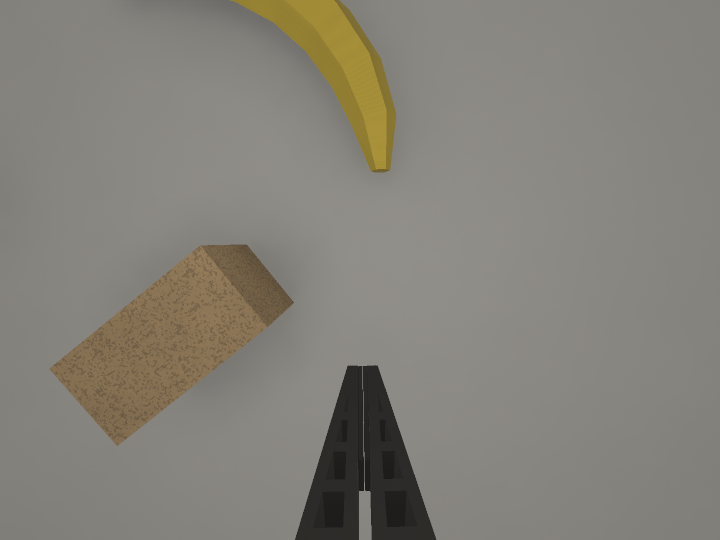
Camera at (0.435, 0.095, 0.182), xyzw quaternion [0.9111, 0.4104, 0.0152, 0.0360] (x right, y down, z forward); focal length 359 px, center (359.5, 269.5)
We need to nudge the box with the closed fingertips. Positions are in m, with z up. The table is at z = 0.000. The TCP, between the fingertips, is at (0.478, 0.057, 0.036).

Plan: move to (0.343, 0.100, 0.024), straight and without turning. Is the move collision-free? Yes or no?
Yes
